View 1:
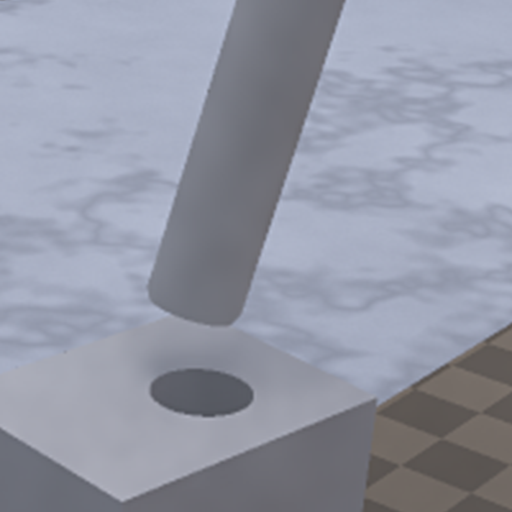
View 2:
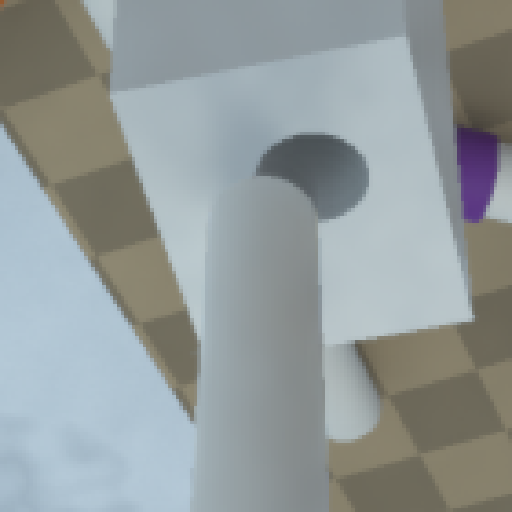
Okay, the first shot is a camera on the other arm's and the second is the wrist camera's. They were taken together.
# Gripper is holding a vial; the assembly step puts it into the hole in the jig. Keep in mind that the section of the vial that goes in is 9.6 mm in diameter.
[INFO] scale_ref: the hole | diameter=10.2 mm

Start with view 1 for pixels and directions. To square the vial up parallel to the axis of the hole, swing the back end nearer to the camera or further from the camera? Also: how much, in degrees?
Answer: Nearer, 9°

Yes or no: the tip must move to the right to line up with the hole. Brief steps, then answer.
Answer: Tip at (191, 309), hole at (201, 392)
Gap along the axis ≈ 6.9 mm
Pushed straight in, it lands at (186, 372)
Its miss has a component of 16.7 px to the left
Scale that way ≈ 10.2 px/mm
Offset = 16.7 / 10.2 = 1.6 mm
Answer: Yes

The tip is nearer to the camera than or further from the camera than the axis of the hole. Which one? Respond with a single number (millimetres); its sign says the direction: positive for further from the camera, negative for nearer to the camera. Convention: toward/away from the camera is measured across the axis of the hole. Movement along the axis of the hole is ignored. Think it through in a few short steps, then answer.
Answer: View 1: tip at (191, 309), hole at (201, 392)
View 2: tip at (263, 222), hole at (312, 178)
Let g be the gap along the axis, d the offset away from view 1's camera, and s the offset to the right in view 1
s ≈ -1.6 mm
In view 1 it looks 8.0 mm out along the axis: 0.89 g + 0.45 d = 8.0
In view 2 it looks -4.4 mm across the axis (right is positive): -0.82 d + 0.57 s = -4.4
Solving: g = 6.8 mm, d = 4.3 mm
Answer: 4.3

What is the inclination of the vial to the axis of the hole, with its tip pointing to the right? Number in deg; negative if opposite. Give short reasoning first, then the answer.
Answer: Tip at (191, 309)
30 mm back along its center line: (288, 7)
If it were straight, that would be at (214, 5)
The difference has a component of 74.5 px to the right
At about 11.07 px/mm, that's 74.5 / 11.07 = 6.7 mm
Its back end leans asin(6.7 / 30) = 13° that way, so its tip points to the left
Answer: -13

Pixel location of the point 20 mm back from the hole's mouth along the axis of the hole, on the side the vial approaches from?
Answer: (217, 199)

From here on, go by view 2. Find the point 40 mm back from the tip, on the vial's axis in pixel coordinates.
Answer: (260, 462)

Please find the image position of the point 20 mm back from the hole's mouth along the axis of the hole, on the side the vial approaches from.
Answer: (316, 334)

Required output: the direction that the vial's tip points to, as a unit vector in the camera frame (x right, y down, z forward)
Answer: [-0.01, -0.54, 0.84]

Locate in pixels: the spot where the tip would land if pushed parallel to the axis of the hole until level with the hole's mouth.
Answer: (262, 171)

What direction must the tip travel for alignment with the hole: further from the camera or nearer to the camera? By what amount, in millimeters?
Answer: Further, 0.9 mm

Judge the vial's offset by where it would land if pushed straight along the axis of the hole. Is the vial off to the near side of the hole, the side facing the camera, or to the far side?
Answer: near
